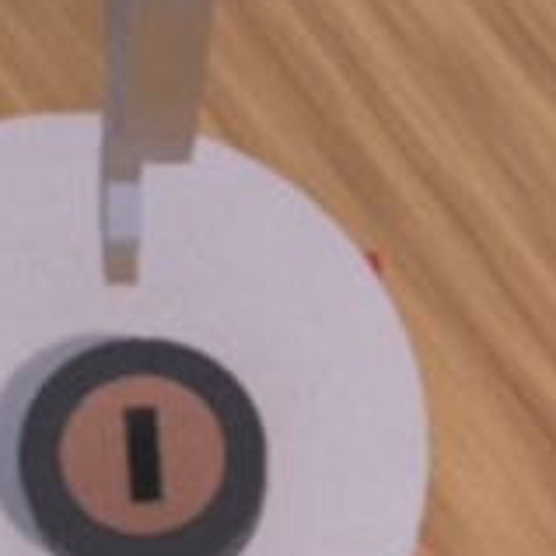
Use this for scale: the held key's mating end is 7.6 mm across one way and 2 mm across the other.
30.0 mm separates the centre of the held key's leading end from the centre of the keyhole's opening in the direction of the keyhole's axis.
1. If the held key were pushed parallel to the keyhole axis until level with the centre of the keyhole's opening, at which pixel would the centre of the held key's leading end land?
(141, 416)
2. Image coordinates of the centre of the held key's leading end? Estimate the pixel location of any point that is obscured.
(117, 252)
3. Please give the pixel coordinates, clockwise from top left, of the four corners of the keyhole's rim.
(122, 407), (156, 405), (163, 502), (129, 504)
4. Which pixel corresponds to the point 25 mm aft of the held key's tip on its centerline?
(130, 29)
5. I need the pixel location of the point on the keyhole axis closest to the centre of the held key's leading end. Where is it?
(119, 300)
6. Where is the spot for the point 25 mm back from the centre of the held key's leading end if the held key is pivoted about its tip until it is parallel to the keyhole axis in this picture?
(84, 28)
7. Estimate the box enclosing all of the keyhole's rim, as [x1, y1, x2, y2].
[122, 405, 163, 504]
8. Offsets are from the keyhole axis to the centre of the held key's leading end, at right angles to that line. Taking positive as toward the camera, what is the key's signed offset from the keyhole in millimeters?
-3.3 mm
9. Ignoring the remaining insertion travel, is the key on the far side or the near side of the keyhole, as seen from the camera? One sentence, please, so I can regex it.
It is on the far side.
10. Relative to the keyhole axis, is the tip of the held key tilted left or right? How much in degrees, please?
Left, 5.3 deg
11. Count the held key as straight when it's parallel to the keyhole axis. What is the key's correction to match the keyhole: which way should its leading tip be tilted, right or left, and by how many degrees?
Right, 5.3 degrees
